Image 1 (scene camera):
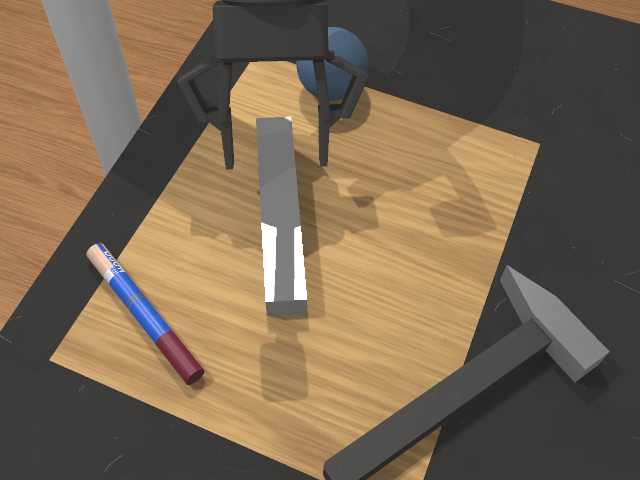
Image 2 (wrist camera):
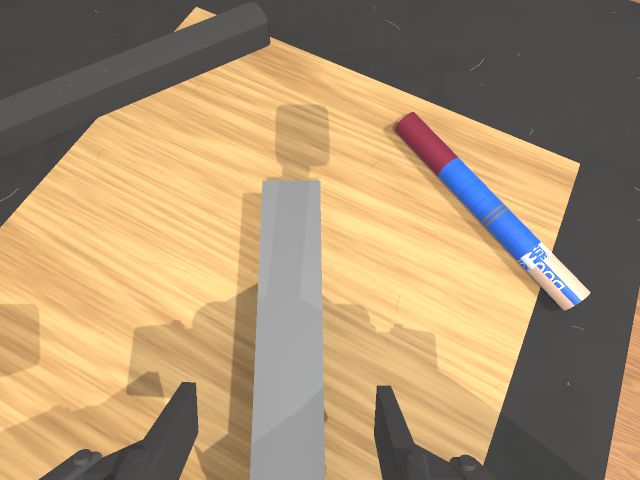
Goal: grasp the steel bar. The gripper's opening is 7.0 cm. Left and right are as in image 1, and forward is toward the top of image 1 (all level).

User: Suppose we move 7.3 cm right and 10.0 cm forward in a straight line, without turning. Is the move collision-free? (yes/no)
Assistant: no
